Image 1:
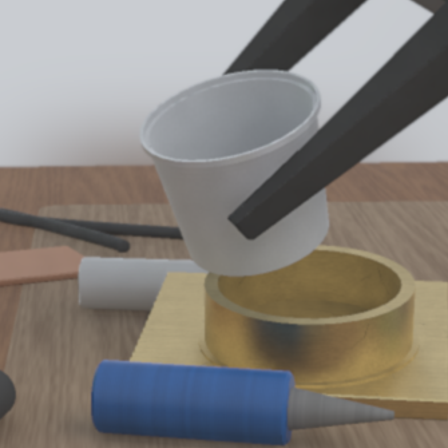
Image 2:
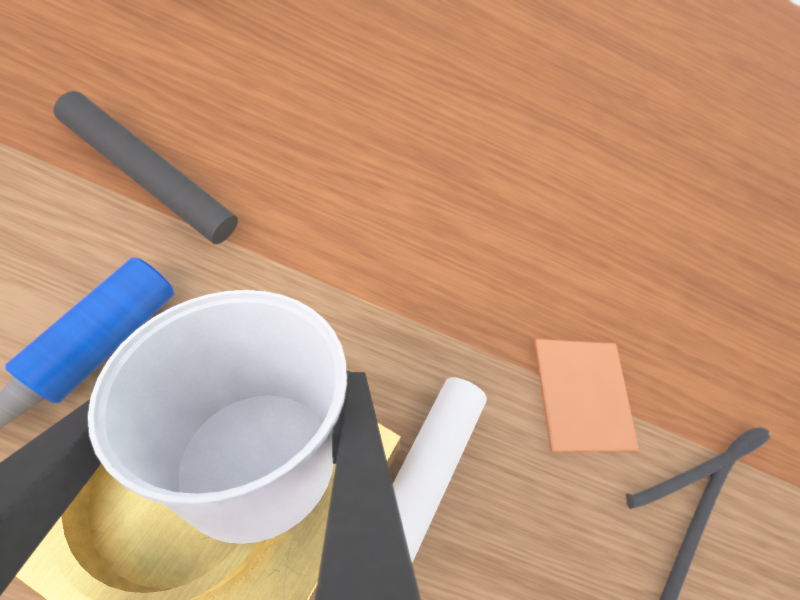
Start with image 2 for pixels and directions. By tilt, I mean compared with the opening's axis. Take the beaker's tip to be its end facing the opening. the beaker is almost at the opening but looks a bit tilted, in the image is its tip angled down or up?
its tip is angled down.
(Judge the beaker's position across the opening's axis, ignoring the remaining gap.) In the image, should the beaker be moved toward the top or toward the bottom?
Bottom
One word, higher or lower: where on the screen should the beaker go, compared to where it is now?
lower
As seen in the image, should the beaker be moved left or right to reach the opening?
Left
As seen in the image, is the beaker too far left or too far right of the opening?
Too far right
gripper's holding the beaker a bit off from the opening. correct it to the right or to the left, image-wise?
to the left
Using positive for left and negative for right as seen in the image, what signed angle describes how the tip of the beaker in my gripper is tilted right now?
-5.1°
